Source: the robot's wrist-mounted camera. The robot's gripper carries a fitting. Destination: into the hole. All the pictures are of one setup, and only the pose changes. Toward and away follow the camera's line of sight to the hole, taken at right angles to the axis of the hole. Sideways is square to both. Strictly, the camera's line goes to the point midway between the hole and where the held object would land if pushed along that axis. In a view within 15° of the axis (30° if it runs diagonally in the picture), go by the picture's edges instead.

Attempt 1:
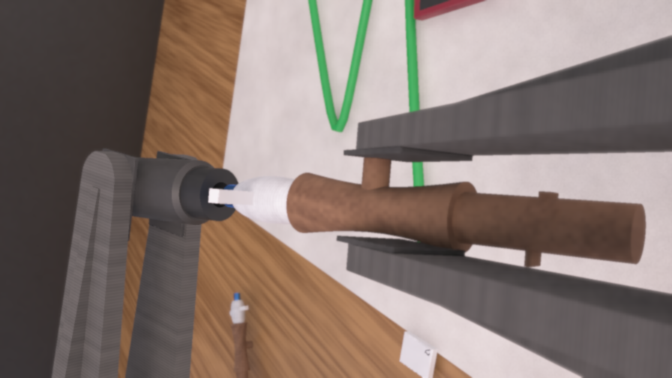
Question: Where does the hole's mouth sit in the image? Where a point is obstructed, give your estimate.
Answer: (220, 194)

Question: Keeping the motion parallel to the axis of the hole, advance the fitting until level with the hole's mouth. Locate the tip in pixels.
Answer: (220, 194)

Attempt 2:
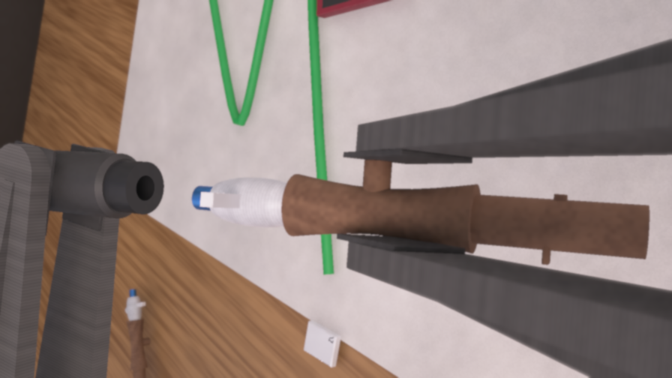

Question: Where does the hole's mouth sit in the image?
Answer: (145, 188)

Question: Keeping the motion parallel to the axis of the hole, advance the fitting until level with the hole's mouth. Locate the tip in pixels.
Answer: (134, 192)

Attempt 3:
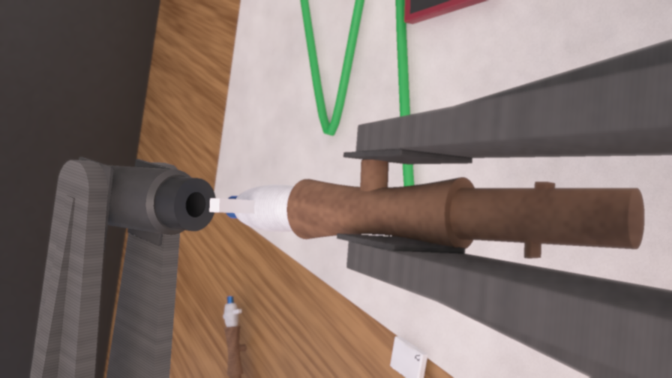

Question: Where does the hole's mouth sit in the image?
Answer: (195, 204)

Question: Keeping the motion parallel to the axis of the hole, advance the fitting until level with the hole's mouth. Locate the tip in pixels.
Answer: (214, 204)

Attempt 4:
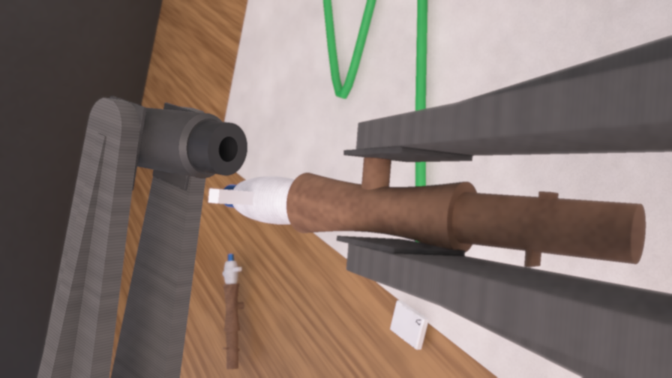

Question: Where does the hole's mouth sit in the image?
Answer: (228, 149)

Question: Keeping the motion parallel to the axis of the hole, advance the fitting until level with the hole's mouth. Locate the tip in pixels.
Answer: (222, 194)

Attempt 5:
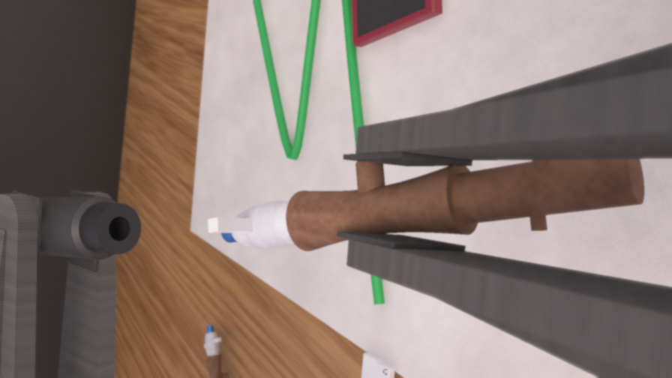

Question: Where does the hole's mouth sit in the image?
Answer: (119, 228)

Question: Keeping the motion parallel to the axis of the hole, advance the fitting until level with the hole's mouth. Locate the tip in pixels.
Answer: (155, 229)

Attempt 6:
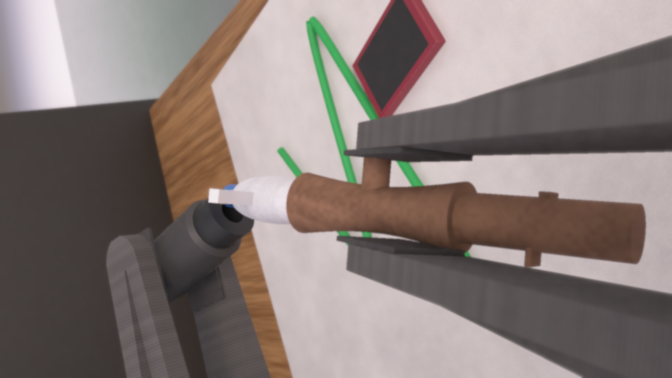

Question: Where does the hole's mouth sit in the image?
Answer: (232, 211)

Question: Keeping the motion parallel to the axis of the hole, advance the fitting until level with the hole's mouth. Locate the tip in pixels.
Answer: (221, 203)

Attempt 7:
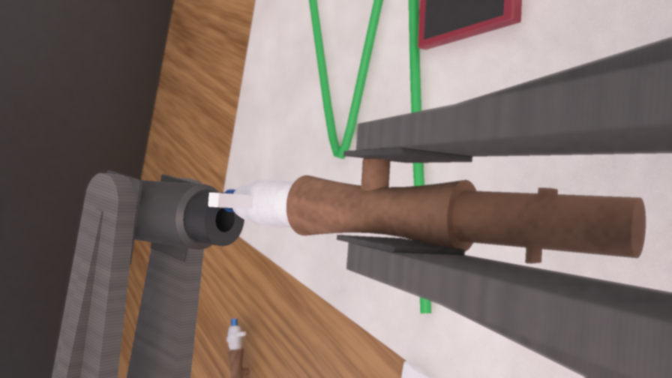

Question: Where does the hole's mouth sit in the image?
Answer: (225, 219)

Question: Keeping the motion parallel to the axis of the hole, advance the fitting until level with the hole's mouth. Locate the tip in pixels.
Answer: (226, 200)
